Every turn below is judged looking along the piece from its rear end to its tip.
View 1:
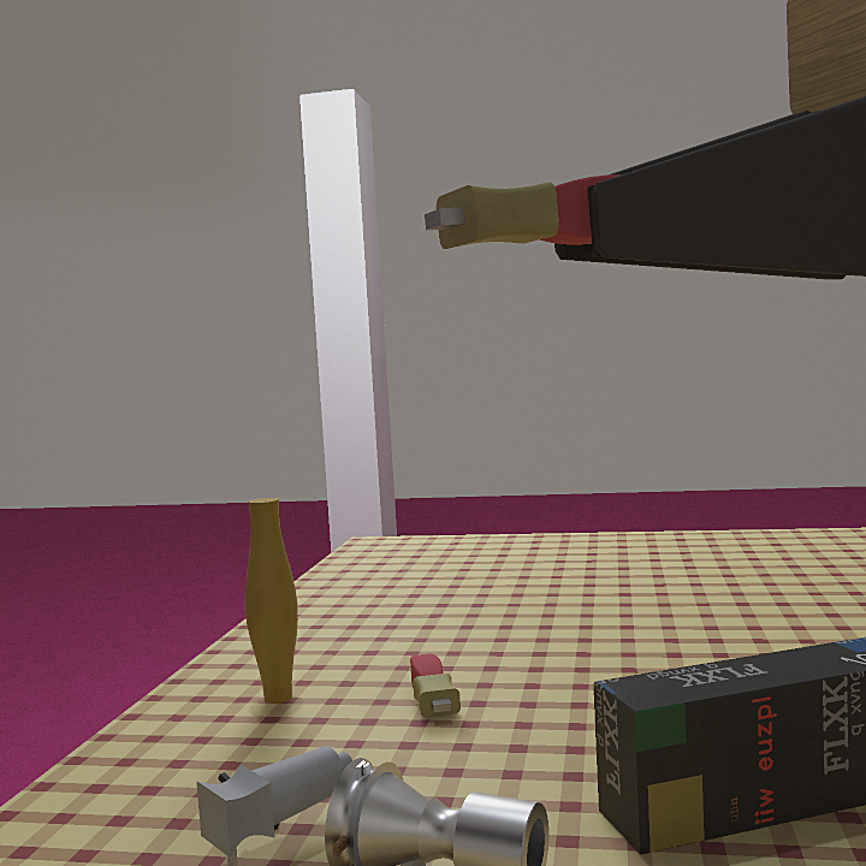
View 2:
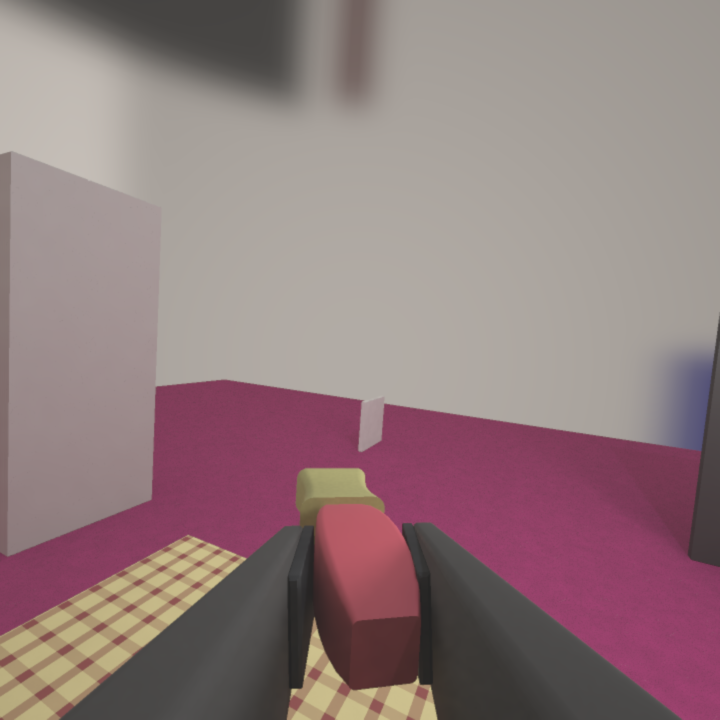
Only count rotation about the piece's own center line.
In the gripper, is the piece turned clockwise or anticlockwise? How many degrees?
Clockwise, 5 degrees
